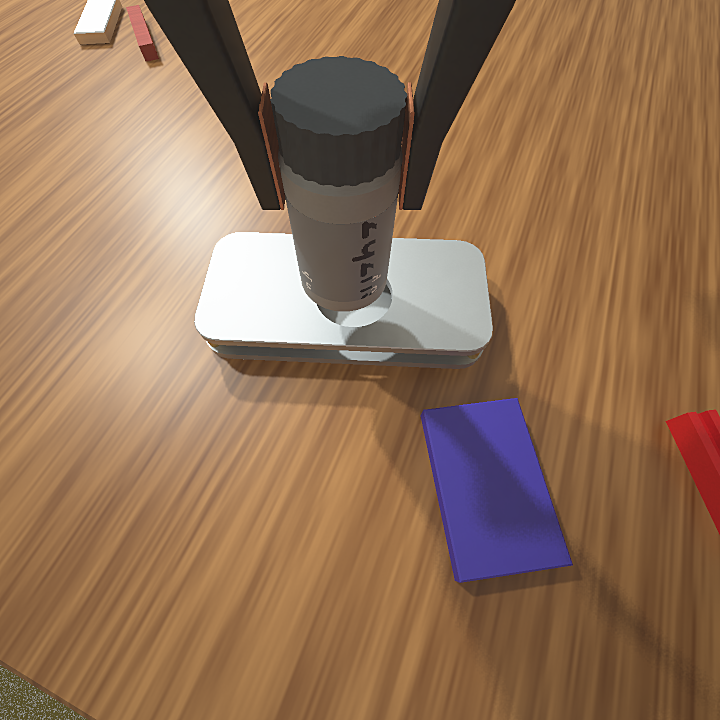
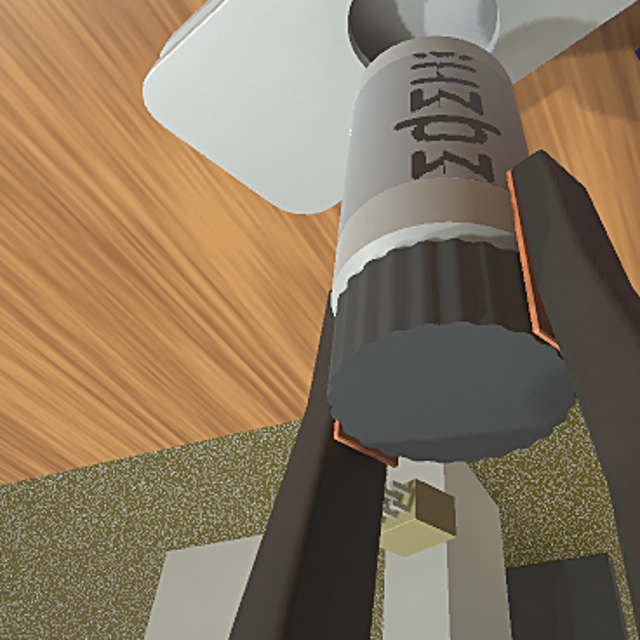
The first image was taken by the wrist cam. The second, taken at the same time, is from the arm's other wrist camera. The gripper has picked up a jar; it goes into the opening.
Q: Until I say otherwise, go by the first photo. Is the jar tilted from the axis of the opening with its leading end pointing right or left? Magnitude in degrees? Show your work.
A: Leading end at [344, 279]
50 mm back along its center line: [340, 151]
If it were straight, that would be at [336, 153]
The difference has a component of 4.1 px right
At about 4.01 px/mm, that's 4.1 / 4.01 = 1.0 mm
Its rear end leans asin(1.0 / 50) = 1° that way, so its leading end points left
Answer: 1° left
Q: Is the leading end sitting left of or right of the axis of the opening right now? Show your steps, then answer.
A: Leading end at [344, 279], opening at [353, 293]
Gap along the axis ≈ 17.5 mm
Pushed straight in, it lands at [345, 305]
Its miss has a component of 8.5 px left
Scale that way ≈ 2.41 px/mm
Offset = 8.5 / 2.41 = 3.5 mm
Answer: Left
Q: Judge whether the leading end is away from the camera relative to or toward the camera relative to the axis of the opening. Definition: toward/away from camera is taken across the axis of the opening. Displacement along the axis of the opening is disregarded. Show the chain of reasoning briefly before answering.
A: The first photo: leading end at [344, 279], opening at [353, 293]
The second photo: leading end at [434, 100], opening at [423, 28]
Let g be the gap along the axis, d the offset away from the first photo's camera, and s the offset to the right in the first photo
s ≈ -3.5 mm
In the first photo it looks 5.3 mm out along the axis: 0.59 g + 0.81 d + 0.02 s = 5.3
In the second photo it looks 14.4 mm out along the axis: 0.49 g - 0.62 d - 0.62 s = 14.4
Solving: g = 17.4 mm, d = -6.0 mm
Answer: Toward
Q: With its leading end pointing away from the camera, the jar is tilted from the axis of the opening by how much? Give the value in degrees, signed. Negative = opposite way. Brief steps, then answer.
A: If it were straight, the jar would be seen about 38° from end-on
It's seen about 39° from end-on
Its rear end leans 39 - 38 = 1° away from the camera, so its leading end points toward the camera
Answer: -1
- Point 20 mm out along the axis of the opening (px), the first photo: [353, 261]
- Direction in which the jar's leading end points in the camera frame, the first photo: [-0.02, 0.45, 0.89]
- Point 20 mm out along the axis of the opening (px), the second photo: [424, 79]
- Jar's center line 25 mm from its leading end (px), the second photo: [439, 184]
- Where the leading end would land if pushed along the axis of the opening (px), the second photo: [431, 54]
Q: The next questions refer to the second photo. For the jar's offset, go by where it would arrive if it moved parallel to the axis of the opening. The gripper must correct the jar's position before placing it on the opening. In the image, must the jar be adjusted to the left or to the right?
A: To the left
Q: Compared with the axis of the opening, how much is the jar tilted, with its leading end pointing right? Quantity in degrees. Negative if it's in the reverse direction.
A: 0
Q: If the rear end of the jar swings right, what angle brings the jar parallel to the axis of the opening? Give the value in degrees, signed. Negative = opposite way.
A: 0
